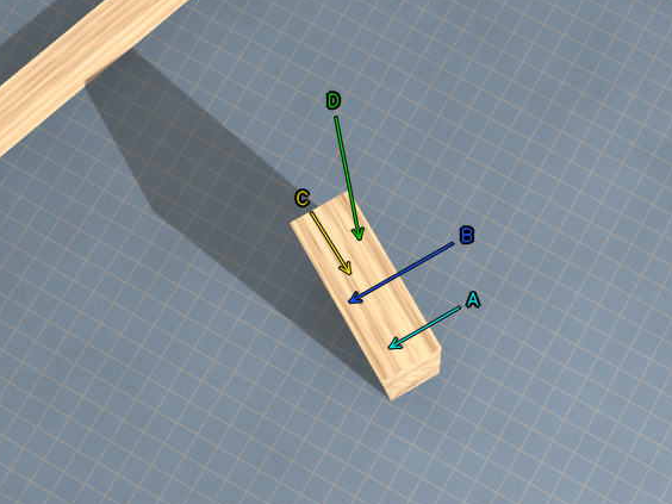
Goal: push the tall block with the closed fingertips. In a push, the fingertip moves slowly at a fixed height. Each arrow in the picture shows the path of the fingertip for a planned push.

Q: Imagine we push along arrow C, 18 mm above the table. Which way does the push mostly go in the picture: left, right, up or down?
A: down

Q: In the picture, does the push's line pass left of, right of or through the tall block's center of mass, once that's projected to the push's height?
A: Through it

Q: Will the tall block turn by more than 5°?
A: No.
